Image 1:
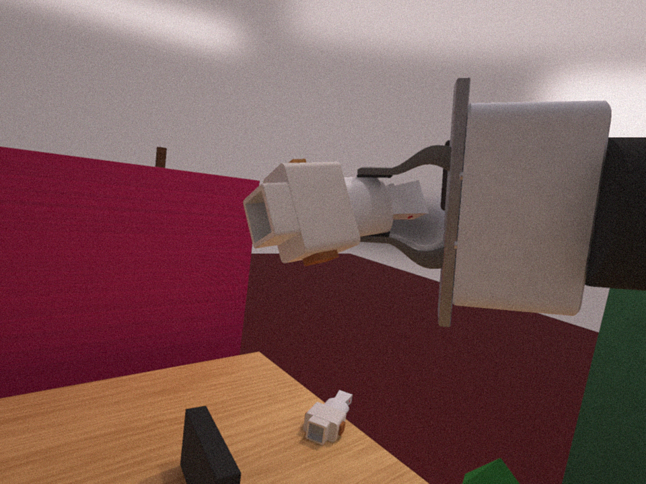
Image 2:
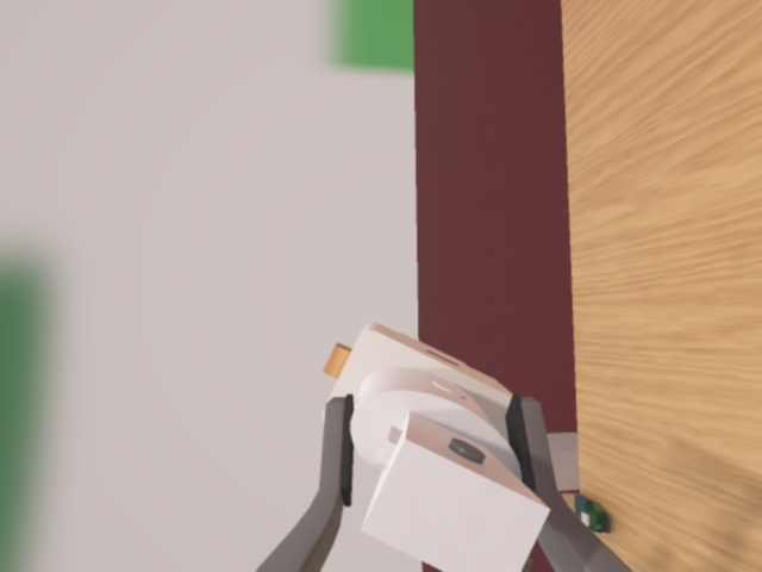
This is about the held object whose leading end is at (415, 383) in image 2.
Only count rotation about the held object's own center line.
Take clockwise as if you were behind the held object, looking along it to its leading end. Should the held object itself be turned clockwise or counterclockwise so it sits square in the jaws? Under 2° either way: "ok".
counterclockwise
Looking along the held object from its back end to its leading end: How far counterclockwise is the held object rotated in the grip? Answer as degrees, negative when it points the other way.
-26
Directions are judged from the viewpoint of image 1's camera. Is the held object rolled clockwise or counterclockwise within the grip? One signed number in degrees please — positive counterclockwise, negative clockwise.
26
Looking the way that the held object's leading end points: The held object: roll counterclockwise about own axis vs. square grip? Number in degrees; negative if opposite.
-26
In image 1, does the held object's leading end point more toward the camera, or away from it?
toward
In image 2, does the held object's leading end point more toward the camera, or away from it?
away
